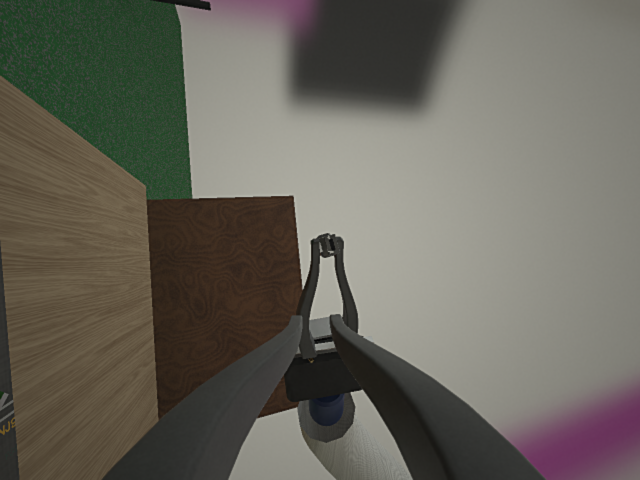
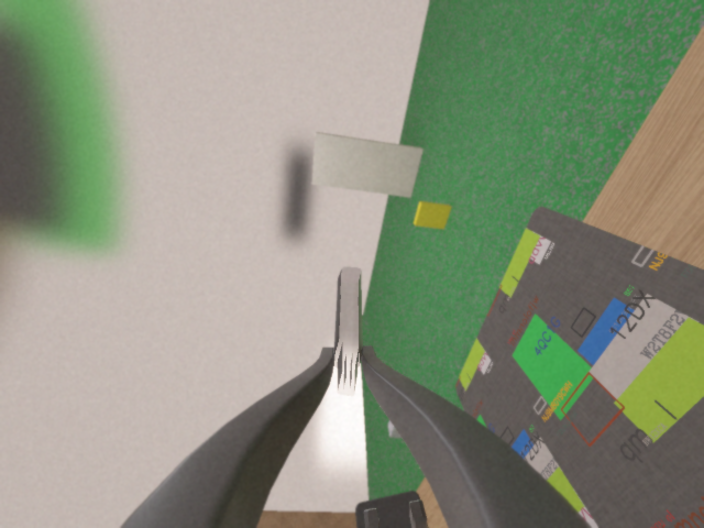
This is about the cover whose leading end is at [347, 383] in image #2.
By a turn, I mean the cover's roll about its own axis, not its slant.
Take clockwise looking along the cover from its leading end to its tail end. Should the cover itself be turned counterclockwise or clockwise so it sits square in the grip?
Clockwise
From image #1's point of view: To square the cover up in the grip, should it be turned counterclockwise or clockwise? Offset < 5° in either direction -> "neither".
Clockwise
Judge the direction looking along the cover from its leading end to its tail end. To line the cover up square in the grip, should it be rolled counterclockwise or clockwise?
Clockwise
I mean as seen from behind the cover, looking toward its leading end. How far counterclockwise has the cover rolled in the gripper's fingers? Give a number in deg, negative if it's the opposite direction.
-11
